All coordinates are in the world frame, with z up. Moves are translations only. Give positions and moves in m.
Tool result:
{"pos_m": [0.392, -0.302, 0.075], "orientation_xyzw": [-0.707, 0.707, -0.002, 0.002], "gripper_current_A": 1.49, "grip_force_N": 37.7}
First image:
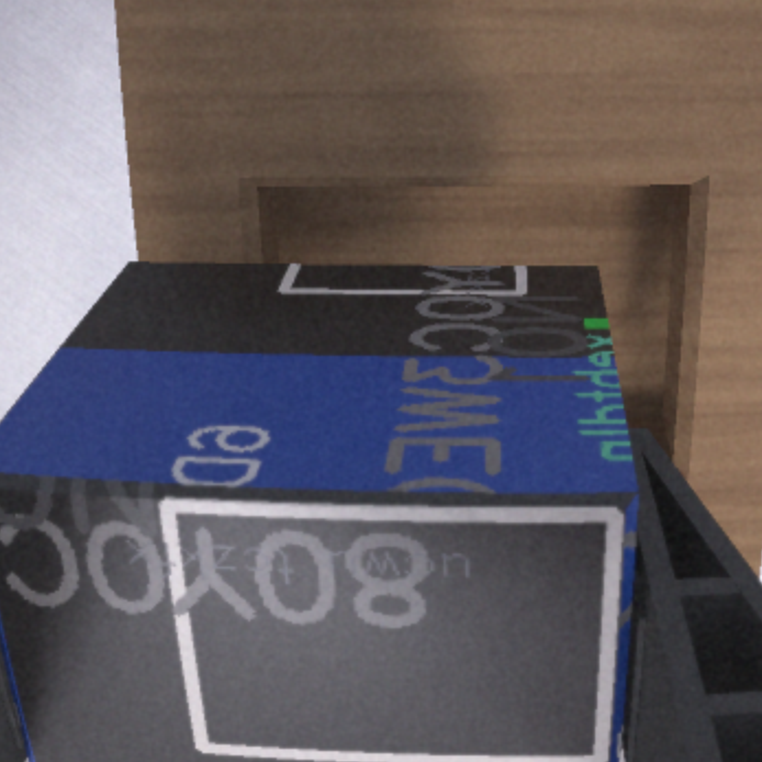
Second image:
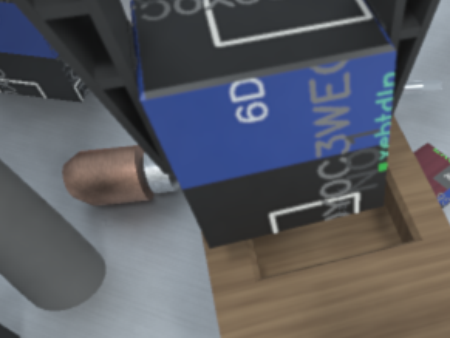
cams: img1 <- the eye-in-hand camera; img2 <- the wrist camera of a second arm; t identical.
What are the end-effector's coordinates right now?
[0.392, -0.302, 0.075]
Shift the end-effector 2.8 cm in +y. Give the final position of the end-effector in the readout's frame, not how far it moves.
[0.392, -0.274, 0.075]
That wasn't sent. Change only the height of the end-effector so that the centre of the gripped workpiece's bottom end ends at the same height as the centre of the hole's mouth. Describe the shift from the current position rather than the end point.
[0.000, 0.000, -0.019]
